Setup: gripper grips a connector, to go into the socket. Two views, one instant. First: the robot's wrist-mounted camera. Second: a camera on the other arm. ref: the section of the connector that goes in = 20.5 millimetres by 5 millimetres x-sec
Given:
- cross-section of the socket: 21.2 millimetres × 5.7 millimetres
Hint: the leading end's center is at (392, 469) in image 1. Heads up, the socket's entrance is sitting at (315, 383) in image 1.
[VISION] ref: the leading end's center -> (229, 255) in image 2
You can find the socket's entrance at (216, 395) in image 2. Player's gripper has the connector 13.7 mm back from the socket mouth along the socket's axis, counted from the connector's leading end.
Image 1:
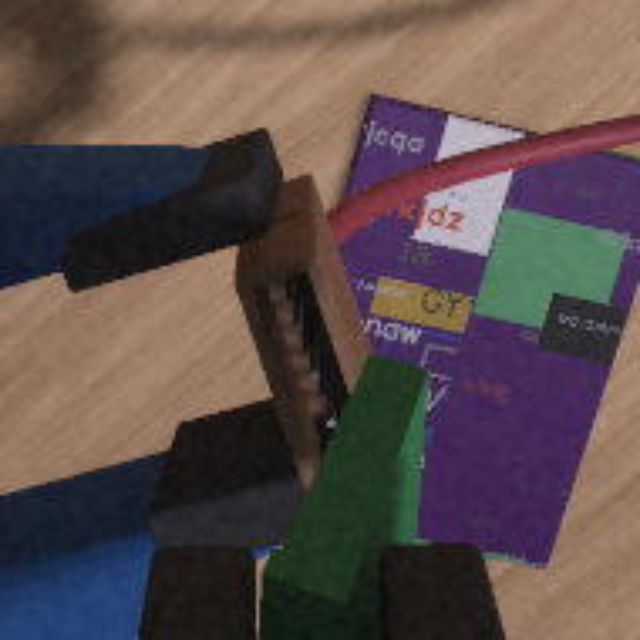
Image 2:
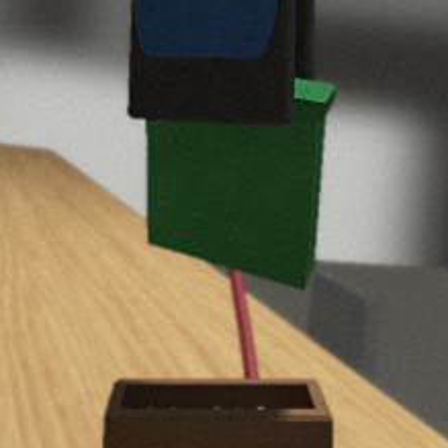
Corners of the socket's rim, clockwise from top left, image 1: (252, 289), (307, 270), (378, 478), (323, 497)
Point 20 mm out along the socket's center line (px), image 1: (322, 523)
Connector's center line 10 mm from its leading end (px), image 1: (357, 564)
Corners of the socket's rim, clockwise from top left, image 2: (125, 383), (306, 383), (316, 408), (119, 408)
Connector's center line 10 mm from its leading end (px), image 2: (231, 184)
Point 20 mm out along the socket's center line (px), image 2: (216, 212)
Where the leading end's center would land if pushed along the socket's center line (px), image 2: (229, 372)
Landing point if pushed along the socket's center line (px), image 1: (377, 381)

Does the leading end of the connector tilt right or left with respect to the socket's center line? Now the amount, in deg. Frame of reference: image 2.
2 degrees left

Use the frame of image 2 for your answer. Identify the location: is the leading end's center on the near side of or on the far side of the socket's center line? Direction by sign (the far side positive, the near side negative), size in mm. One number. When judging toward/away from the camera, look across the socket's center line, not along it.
5.9

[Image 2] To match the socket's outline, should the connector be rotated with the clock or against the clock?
against

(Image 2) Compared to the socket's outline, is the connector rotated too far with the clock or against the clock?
with

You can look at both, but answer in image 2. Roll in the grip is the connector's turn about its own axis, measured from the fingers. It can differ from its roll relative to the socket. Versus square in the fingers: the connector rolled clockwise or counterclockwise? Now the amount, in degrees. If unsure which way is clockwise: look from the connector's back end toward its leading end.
4 degrees clockwise

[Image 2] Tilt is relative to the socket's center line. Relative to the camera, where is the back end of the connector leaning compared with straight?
Toward the camera

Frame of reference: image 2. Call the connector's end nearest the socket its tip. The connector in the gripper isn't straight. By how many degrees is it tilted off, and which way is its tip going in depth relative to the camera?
22°, tip away from the camera

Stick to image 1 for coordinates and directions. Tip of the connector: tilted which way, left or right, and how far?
22° to the right

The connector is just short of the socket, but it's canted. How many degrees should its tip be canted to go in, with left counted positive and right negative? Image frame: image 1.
+22°
